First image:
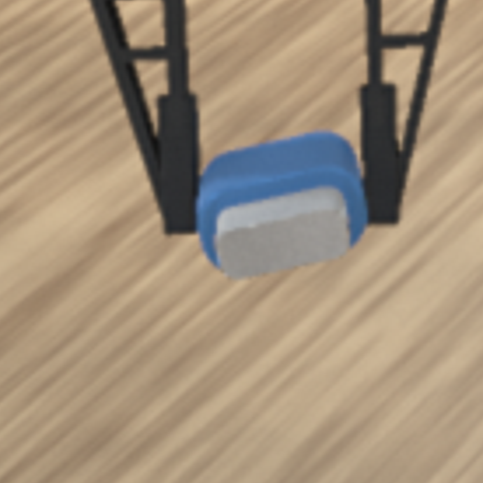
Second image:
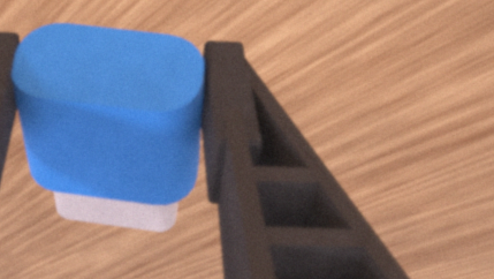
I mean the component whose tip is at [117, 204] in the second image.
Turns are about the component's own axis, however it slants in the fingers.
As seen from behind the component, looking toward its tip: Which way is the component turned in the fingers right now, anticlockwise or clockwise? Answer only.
Clockwise

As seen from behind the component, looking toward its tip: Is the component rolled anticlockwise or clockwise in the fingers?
Clockwise

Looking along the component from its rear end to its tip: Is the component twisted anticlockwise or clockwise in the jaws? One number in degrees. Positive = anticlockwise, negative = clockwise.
-9

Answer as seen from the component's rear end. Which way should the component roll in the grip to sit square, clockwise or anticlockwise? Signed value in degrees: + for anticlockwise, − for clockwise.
+9
